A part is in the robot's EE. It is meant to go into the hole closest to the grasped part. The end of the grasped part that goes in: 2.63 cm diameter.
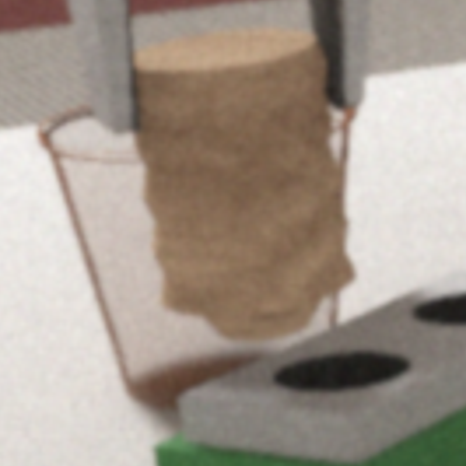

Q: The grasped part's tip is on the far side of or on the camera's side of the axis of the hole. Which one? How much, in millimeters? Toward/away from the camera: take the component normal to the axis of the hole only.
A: Hard to tell from this view: probably between 14 mm to the camera's side and 2 mm to the camera's side. I'd look again from closer, or from another side.
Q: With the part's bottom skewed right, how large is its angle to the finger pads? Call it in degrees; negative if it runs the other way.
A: 4
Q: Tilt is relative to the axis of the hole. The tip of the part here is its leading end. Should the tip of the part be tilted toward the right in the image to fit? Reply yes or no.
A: no
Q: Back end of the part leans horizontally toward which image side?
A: Left
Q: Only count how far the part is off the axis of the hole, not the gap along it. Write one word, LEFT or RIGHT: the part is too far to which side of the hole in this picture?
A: LEFT
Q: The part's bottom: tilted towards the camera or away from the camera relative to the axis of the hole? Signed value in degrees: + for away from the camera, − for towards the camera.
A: 1
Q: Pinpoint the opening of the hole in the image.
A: (342, 371)
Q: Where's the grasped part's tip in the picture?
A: (265, 328)
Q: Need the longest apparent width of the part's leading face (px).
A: 90
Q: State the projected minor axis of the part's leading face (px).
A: 25
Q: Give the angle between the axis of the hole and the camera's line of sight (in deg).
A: 73
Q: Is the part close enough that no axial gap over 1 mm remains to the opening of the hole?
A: No
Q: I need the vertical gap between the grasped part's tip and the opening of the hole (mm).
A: 13
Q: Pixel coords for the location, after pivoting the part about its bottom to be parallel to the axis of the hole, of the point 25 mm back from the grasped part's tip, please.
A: (252, 214)
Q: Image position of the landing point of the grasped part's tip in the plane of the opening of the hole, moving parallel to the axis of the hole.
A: (272, 384)
